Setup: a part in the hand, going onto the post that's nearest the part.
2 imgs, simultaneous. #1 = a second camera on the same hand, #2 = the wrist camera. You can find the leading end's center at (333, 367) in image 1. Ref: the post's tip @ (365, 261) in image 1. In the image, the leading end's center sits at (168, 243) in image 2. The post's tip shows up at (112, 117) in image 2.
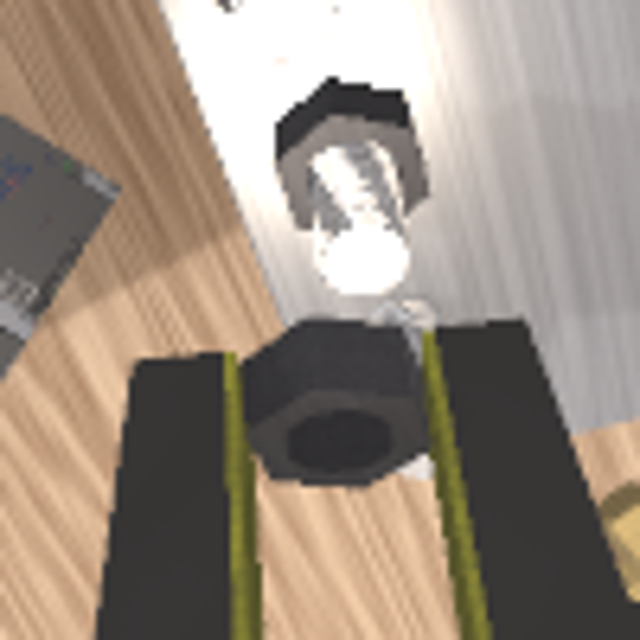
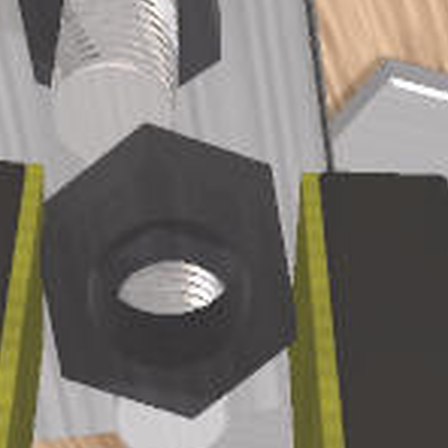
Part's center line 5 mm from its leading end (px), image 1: (338, 422)
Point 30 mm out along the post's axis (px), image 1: (404, 530)
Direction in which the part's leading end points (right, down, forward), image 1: [-0.07, -0.82, 0.57]
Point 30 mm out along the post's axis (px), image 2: (86, 446)
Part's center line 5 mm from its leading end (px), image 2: (168, 280)
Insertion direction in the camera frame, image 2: [-0.01, -0.46, 0.89]
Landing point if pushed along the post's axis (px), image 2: (171, 121)
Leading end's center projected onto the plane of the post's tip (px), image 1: (321, 264)
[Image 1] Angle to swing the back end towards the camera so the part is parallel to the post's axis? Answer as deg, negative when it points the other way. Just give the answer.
12
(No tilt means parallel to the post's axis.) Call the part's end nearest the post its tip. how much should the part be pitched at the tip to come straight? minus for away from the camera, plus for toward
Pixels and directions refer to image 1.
-12°
